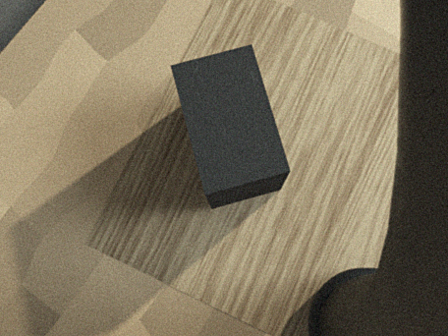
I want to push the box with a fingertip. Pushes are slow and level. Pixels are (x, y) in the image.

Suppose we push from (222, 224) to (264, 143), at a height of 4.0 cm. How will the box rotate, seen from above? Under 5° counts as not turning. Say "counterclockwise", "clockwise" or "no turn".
counterclockwise
